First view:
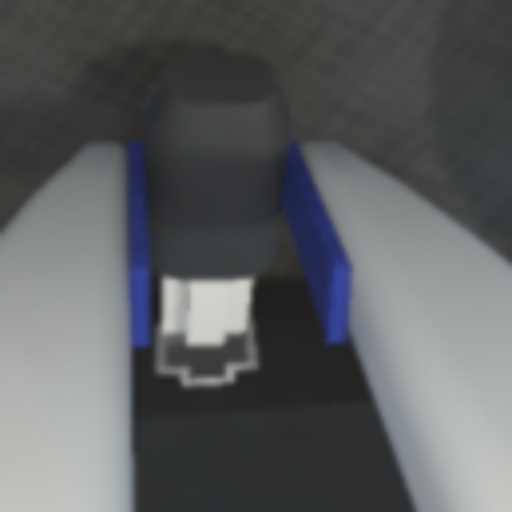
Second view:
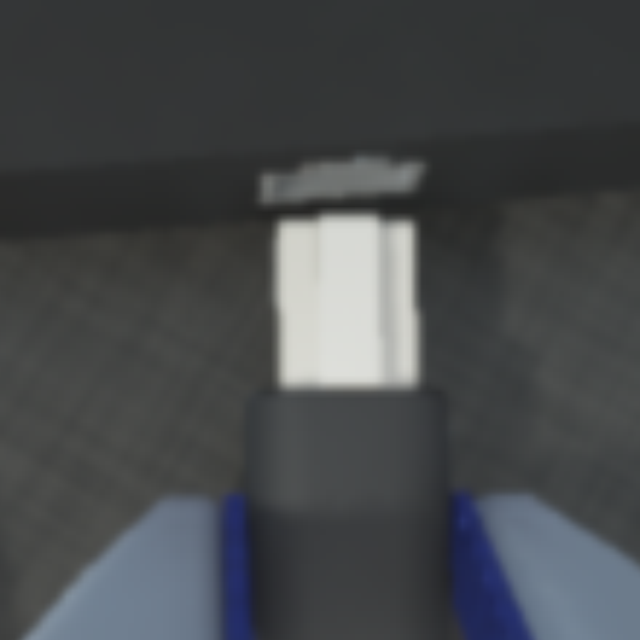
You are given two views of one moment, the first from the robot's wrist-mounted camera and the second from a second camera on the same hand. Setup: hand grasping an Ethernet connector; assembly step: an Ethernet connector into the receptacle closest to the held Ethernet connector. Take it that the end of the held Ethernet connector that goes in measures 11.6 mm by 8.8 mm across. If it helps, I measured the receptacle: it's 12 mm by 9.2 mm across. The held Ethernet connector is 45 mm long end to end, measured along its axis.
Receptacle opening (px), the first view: (206, 346)
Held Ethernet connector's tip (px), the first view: (203, 315)
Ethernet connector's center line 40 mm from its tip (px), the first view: (218, 109)
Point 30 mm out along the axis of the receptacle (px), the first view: (197, 205)
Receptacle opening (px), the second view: (340, 183)
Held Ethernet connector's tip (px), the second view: (343, 229)
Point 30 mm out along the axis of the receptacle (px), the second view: (375, 523)
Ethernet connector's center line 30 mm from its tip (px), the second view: (348, 567)
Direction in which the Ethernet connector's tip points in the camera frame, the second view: [0.00, -0.96, 0.27]
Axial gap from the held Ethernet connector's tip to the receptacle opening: 3.5 mm
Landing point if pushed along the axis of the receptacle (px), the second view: (339, 192)
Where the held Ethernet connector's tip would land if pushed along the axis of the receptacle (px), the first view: (204, 330)

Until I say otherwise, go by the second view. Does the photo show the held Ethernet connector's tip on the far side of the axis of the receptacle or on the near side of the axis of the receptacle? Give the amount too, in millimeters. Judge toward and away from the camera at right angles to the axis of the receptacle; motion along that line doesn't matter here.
Far side, 3.1 mm

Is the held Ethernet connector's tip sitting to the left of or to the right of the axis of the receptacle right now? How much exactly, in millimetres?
Left, 0.2 mm

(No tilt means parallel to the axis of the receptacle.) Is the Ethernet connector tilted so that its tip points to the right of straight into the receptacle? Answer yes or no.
yes

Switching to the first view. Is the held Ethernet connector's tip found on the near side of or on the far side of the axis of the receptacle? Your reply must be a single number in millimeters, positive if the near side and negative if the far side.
-3.1

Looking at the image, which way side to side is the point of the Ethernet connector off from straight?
Left

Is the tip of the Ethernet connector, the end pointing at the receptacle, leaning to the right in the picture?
No
